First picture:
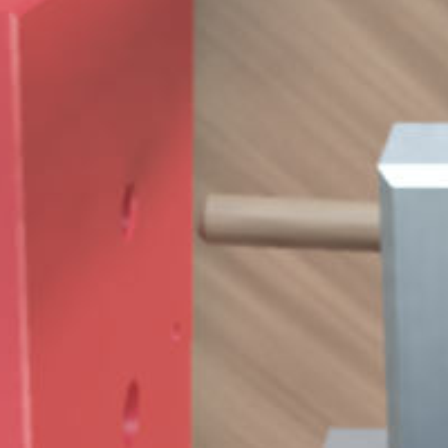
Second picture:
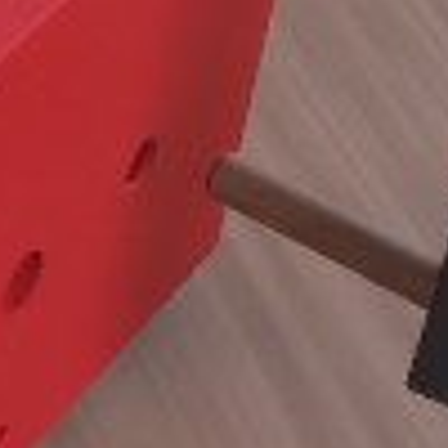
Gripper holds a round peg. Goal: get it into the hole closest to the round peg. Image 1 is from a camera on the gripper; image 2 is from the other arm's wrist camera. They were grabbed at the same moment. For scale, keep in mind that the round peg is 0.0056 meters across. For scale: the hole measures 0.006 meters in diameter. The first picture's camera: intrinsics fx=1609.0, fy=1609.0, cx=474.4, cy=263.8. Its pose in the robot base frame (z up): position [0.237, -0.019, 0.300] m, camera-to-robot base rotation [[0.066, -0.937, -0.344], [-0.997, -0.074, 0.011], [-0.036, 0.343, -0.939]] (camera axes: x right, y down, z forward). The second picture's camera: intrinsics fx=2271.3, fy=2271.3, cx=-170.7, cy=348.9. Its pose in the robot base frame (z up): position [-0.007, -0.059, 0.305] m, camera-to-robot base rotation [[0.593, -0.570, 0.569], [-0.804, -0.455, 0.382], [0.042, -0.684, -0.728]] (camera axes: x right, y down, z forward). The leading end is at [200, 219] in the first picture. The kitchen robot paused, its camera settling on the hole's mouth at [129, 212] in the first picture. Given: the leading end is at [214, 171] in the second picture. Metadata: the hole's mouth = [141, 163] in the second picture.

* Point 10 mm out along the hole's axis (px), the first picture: [217, 218]
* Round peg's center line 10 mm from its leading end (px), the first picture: [290, 223]
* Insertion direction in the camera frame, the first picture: [-1.00, -0.07, 0.01]
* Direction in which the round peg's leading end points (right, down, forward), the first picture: [-1.00, -0.05, -0.03]
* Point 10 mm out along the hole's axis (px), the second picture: [215, 200]
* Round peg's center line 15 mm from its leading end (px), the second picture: [331, 231]
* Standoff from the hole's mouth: 8.7 mm
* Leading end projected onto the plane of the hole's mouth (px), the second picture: [149, 138]
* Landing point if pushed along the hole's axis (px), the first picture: [122, 213]
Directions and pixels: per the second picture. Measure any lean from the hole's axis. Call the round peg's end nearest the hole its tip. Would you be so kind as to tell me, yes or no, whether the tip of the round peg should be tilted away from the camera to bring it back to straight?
Yes
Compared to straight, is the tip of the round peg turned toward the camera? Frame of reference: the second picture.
Yes
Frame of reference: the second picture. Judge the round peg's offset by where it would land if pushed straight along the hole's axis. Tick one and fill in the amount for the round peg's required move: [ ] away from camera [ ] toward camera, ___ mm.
Away from camera, 1.5 mm
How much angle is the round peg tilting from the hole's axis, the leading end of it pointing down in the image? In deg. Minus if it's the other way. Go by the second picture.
-1
